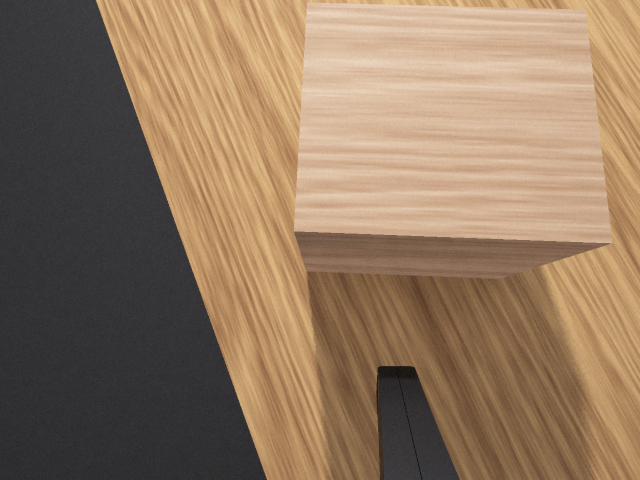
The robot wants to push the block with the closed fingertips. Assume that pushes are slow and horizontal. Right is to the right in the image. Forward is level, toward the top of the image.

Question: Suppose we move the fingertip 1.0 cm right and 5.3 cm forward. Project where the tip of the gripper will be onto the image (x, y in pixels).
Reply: (420, 197)

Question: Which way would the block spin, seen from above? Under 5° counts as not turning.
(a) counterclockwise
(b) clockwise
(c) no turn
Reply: c

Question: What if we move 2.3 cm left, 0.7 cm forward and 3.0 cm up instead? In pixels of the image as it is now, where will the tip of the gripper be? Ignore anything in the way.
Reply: (307, 355)

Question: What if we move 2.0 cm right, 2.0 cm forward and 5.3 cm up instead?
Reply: (555, 281)
